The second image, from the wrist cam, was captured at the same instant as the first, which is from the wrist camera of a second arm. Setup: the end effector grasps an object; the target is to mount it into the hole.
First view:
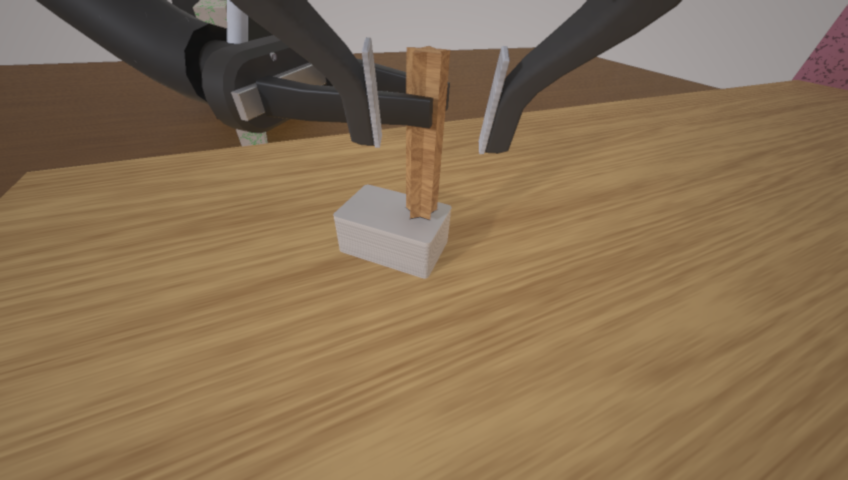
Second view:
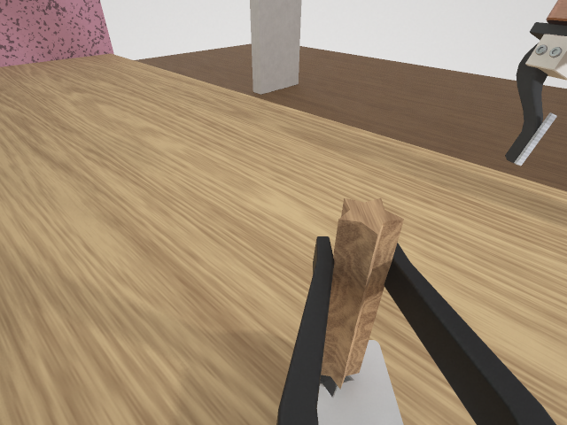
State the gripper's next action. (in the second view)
Move the object 4.0 mm to the left and 3.3 mm toward the viewer. Then push it straight in.
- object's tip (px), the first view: (421, 211)
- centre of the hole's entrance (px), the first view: (421, 211)
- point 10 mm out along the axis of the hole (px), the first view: (421, 202)
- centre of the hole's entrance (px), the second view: (328, 372)
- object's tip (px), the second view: (336, 366)
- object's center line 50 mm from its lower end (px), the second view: (346, 318)
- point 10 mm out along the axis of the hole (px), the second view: (330, 364)
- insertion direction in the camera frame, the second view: [-0.02, 0.81, 0.58]
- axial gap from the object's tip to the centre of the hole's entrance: 4.1 mm
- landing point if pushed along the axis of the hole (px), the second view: (335, 369)
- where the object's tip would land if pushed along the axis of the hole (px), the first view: (421, 214)

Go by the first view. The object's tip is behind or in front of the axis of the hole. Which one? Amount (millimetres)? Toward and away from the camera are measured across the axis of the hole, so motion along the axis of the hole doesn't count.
in front, 5.2 mm
